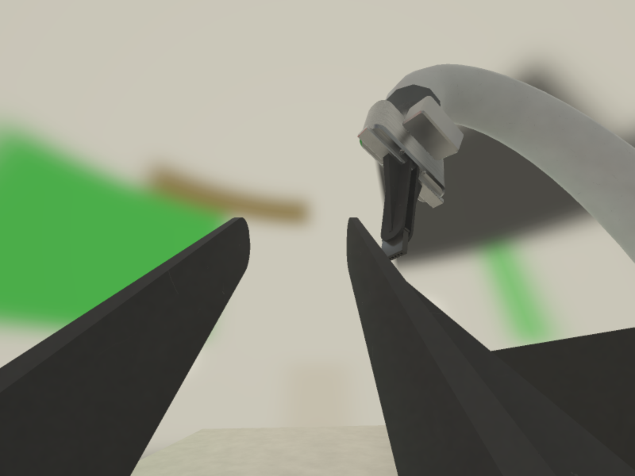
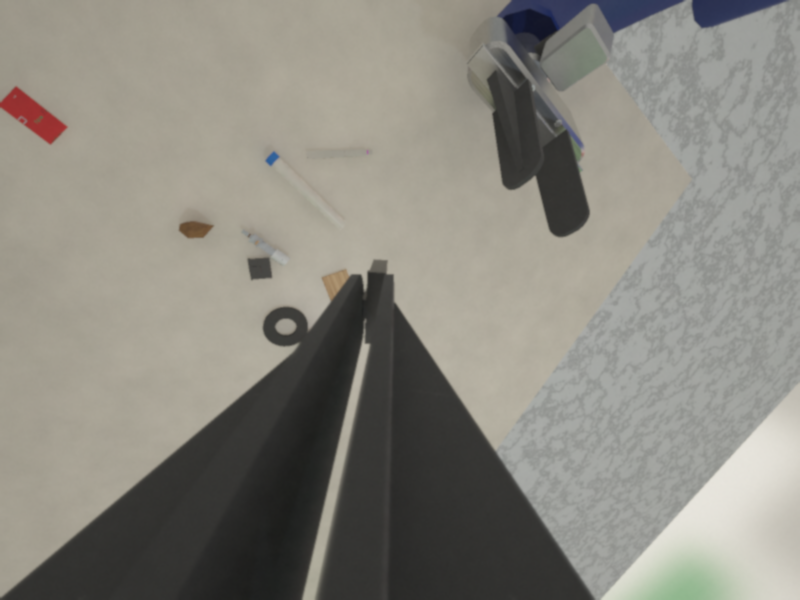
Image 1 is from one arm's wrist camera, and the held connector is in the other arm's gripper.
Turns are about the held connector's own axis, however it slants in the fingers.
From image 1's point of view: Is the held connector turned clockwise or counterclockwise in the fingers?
Counterclockwise
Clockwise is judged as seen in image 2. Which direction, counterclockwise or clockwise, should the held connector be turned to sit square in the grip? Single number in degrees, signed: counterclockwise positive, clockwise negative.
+4
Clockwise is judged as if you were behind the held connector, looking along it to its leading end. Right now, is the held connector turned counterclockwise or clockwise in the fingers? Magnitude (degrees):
Clockwise, 4 degrees
